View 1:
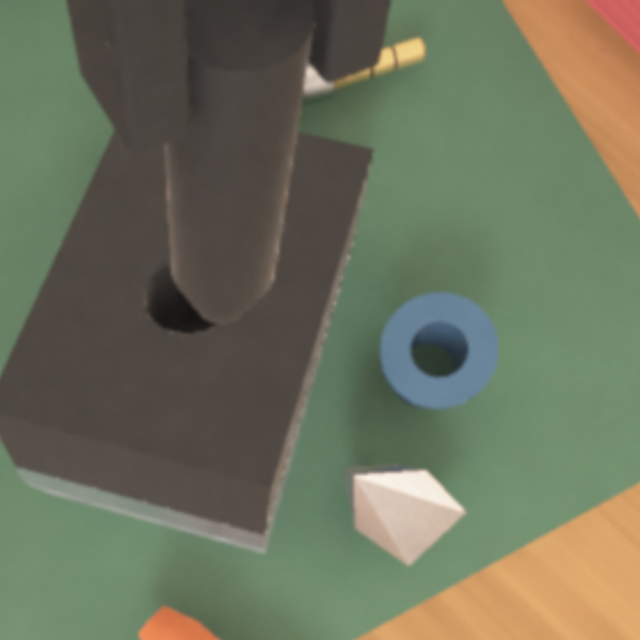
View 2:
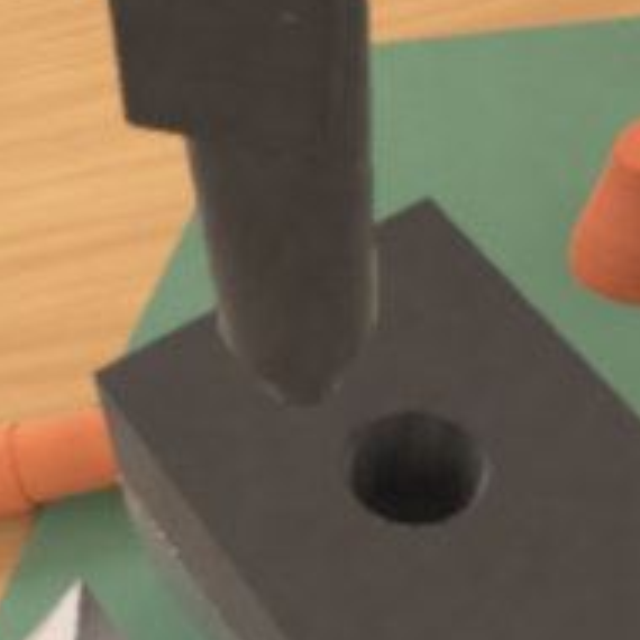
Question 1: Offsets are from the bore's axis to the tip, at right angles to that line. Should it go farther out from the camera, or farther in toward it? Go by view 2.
Farther in toward the camera, 2 mm.

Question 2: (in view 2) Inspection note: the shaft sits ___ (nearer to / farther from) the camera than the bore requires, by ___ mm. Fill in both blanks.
Farther from, 2 mm

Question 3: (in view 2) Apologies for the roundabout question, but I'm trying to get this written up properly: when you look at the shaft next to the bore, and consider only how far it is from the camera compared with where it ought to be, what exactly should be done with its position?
Move it closer to the camera

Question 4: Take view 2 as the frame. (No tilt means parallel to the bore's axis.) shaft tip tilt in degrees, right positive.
4.0

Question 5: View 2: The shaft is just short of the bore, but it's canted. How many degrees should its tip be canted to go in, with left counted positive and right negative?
+4.0°

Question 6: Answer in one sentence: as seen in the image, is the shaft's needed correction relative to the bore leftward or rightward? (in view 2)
Its needed correction is rightward.

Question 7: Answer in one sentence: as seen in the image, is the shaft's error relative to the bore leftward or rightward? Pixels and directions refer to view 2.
Its error is leftward.

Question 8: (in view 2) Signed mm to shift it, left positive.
-18 mm
